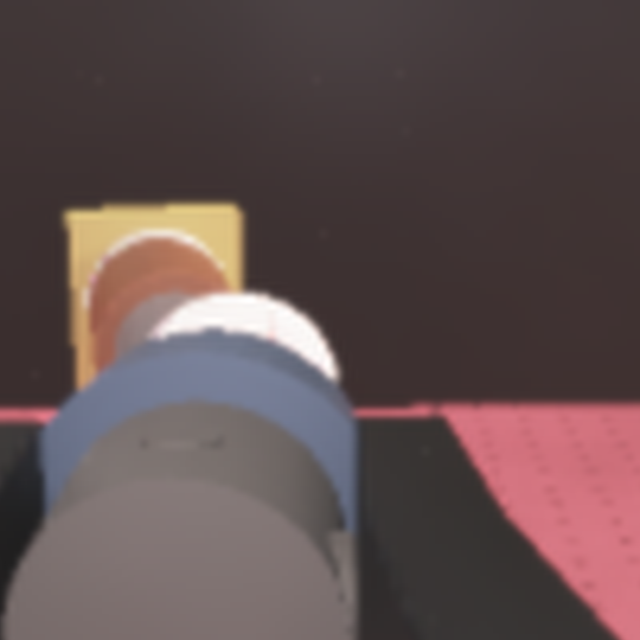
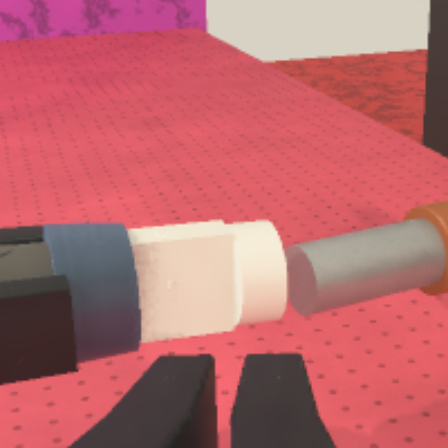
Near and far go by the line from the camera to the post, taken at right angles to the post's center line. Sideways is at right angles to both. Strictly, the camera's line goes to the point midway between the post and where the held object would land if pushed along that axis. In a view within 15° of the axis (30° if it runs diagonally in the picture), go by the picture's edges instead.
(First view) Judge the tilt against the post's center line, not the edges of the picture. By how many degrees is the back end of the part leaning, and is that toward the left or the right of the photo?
9°, toward the left.
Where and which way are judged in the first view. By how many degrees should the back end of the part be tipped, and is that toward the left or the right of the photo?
9°, toward the right.
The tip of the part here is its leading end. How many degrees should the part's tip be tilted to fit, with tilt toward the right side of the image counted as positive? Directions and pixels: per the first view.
-9°
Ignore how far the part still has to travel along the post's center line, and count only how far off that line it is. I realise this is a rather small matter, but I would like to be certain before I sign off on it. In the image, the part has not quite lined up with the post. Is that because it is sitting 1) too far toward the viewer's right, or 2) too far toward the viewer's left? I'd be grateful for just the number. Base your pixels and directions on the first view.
1
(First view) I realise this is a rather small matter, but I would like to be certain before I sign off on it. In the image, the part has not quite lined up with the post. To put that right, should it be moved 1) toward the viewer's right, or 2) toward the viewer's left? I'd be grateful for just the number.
2
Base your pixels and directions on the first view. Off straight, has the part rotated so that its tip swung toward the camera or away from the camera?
Away from the camera
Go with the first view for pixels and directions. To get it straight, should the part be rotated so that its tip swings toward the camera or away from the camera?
Toward the camera
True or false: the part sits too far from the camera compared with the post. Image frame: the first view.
False
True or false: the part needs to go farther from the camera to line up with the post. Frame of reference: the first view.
True
